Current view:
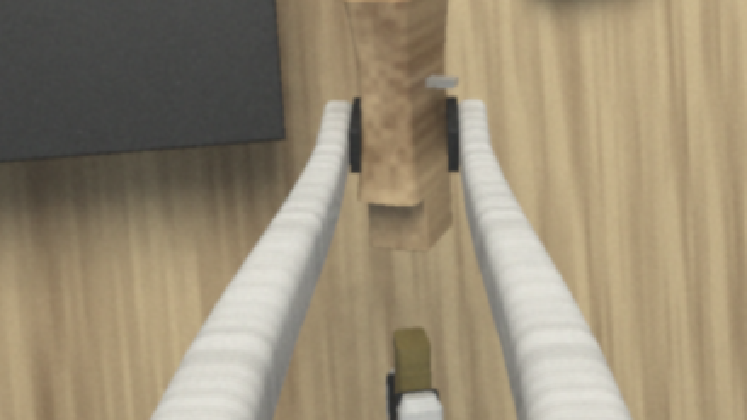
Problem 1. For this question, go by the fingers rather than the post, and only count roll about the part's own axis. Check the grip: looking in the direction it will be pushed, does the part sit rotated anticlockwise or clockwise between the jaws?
It sits rotated clockwise between the jaws.

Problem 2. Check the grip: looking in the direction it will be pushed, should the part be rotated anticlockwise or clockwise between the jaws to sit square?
It should be rotated anticlockwise between the jaws.

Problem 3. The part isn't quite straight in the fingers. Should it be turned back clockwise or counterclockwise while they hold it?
It should be turned back counterclockwise, 21 degrees.

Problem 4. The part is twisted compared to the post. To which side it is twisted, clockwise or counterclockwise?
Clockwise

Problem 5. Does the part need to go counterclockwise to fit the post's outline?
Yes

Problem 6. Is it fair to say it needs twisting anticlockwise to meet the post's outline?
Yes

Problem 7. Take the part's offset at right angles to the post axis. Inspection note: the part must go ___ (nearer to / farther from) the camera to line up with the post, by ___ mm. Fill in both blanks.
Farther from, 4 mm

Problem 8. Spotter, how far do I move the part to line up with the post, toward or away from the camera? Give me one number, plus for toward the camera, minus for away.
-4 mm

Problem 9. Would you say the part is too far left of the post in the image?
No

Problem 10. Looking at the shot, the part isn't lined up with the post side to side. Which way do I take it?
Left

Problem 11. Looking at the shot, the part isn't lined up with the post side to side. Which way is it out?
Right
